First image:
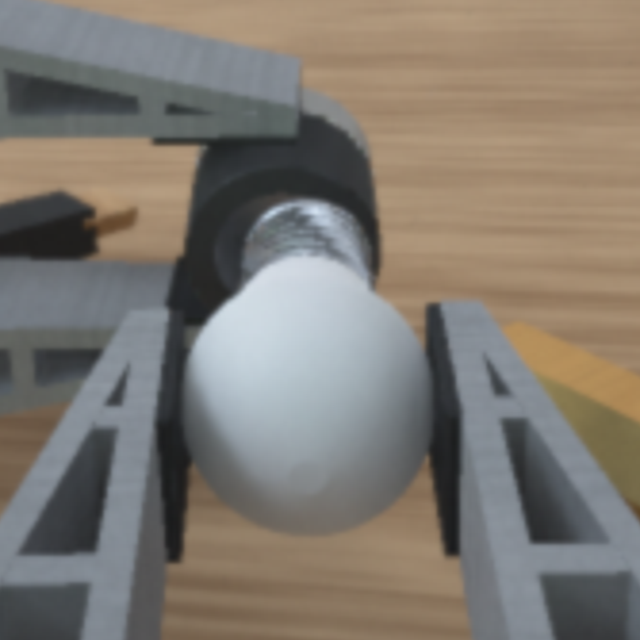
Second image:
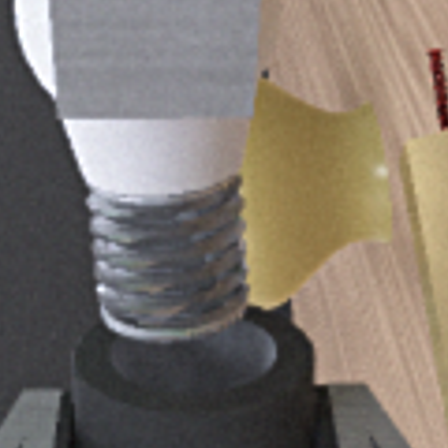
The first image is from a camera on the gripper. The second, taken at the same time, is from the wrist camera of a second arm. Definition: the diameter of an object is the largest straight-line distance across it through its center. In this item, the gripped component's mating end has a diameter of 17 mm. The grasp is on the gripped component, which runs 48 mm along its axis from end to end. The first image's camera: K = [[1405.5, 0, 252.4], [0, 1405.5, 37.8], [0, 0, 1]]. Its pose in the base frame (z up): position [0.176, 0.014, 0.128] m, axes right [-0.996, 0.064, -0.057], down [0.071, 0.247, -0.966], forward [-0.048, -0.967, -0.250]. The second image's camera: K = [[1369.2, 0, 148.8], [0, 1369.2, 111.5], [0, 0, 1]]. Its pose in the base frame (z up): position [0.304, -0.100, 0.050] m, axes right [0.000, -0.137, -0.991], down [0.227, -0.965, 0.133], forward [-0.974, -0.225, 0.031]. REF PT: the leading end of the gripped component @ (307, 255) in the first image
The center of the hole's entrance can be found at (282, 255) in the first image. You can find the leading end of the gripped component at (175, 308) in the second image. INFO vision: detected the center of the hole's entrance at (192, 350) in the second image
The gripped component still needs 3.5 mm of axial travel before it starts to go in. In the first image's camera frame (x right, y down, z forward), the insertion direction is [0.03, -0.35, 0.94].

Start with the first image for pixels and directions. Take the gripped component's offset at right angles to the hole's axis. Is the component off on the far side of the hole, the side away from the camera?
No
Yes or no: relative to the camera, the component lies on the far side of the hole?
No
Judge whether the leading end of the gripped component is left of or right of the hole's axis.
right
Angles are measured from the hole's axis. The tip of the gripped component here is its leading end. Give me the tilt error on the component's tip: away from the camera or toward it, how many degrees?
Away from the camera, 3°
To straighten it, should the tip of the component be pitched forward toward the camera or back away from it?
The tip should be pitched forward toward the camera.
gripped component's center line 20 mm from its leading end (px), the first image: (307, 333)
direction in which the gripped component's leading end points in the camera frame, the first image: [0.04, -0.30, 0.95]
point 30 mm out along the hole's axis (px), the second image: (185, 87)
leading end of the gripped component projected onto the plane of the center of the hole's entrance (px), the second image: (175, 336)
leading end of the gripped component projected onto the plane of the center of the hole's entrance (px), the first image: (306, 242)
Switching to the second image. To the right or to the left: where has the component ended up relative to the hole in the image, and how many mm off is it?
To the left, 2 mm
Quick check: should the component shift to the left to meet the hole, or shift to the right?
It should shift to the right.
